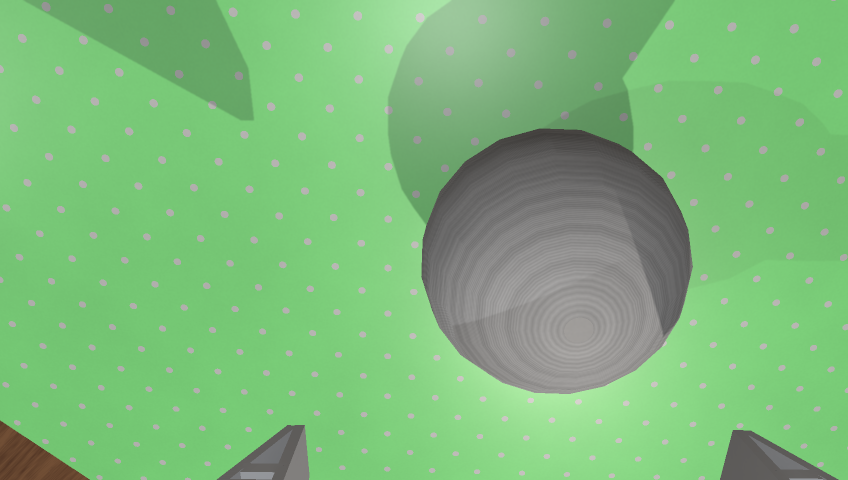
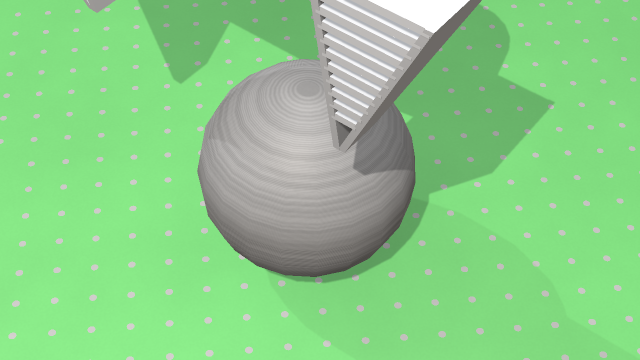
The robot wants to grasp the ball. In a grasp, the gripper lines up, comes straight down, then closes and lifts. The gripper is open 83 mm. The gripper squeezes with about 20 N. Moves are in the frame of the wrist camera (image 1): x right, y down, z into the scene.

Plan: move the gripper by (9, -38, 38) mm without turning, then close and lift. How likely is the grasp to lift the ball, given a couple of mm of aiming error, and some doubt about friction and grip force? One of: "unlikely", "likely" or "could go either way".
likely
